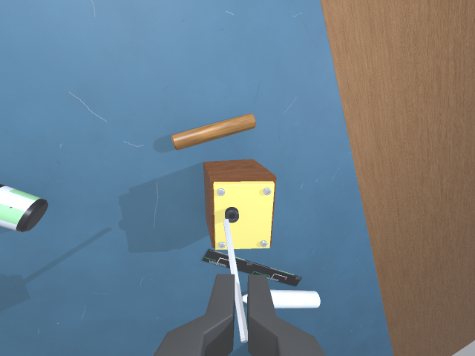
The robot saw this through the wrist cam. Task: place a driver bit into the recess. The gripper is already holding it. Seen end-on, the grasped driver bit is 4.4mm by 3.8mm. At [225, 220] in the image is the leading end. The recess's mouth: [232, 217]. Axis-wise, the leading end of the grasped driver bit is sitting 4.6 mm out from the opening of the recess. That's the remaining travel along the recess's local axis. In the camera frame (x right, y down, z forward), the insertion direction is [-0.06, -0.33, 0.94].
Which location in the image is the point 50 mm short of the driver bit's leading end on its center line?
[237, 293]
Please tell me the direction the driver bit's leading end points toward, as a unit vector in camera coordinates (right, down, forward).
[-0.17, -0.64, 0.75]
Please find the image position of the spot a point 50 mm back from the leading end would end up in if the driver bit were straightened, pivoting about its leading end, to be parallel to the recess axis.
[227, 272]
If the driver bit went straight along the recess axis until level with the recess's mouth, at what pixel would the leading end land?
[225, 216]
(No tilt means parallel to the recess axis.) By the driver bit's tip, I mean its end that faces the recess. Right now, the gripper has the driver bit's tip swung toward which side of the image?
Left
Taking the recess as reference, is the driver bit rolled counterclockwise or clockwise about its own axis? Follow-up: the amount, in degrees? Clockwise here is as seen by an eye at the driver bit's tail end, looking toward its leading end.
Hard to tell from this view: probably between 18° clockwise and 27° counterclockwise. I'd look again from closer, or from another side.
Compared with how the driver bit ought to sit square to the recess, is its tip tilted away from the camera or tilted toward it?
Toward it
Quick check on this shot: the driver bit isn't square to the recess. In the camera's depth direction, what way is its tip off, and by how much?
Toward the camera, 21°
